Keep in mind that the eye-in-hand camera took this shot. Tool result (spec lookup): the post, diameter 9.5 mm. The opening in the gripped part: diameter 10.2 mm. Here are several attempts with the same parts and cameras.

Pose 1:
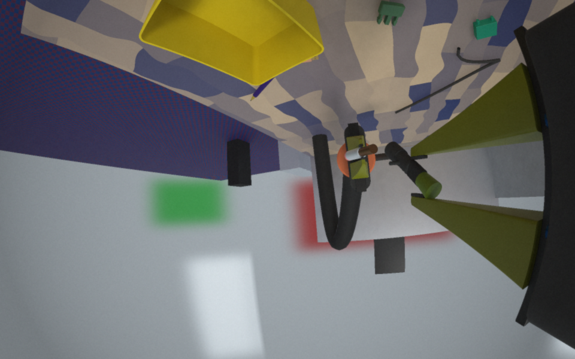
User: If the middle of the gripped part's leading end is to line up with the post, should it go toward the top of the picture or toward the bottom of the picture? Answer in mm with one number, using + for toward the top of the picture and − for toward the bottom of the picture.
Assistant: 4.1
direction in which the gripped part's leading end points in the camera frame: [-0.10, -0.55, 0.83]

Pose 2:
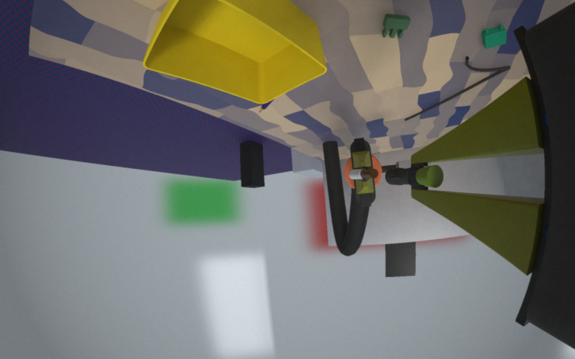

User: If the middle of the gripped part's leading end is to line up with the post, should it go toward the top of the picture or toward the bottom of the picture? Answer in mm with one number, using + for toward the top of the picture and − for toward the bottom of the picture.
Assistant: 3.2

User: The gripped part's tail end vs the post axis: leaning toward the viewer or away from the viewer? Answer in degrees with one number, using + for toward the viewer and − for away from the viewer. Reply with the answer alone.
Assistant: 0
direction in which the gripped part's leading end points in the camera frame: [-0.01, -0.01, 1.00]

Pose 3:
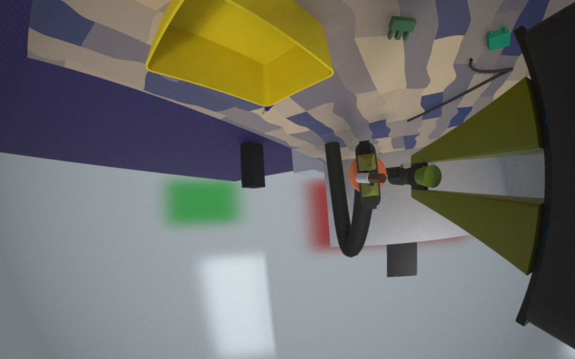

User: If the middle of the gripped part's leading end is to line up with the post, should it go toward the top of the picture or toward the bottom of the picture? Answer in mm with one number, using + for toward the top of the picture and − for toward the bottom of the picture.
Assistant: -1.4

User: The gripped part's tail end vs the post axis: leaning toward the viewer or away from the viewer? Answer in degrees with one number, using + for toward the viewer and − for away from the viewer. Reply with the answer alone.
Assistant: 4
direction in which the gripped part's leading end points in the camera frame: [0.06, -0.01, 1.00]

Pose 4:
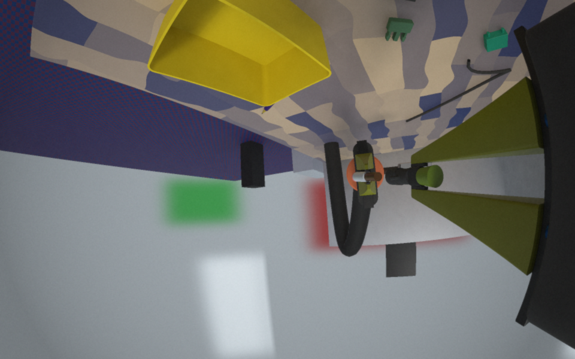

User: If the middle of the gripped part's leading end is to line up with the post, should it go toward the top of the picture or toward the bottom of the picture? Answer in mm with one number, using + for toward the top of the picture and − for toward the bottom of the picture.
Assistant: 0.0

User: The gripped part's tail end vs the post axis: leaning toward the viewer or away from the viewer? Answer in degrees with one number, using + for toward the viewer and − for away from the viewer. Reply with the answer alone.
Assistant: 0
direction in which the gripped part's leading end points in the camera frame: [-0.01, -0.01, 1.00]

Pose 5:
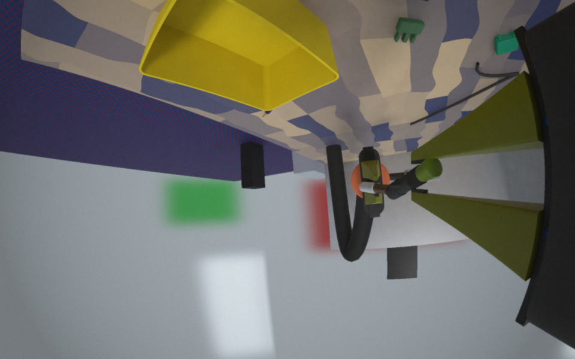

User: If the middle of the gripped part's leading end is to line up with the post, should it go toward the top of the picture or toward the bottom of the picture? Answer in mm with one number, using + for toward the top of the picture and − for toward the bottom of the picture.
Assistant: 1.4
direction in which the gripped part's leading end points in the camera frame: [-0.01, 0.31, 0.95]
